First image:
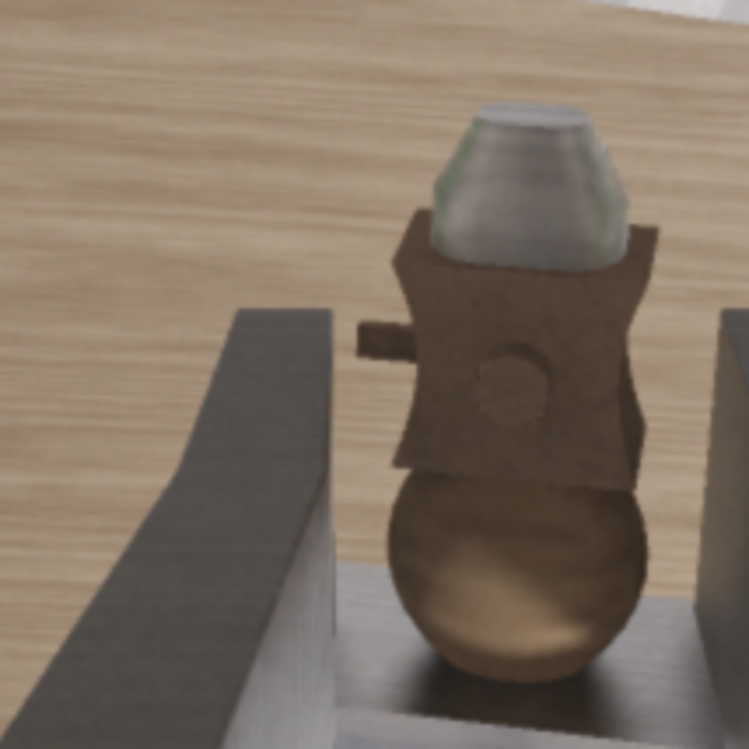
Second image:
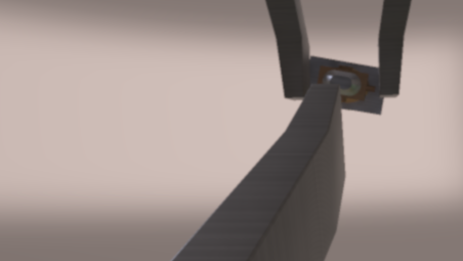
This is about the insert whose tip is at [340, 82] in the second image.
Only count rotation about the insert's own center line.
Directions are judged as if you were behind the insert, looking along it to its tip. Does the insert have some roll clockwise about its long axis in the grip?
No
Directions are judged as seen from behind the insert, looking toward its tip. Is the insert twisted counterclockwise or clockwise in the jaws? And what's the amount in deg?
Counterclockwise, 12°
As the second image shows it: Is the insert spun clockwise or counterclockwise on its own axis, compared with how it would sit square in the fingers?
Clockwise
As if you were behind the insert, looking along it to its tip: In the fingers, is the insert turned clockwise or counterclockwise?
Counterclockwise
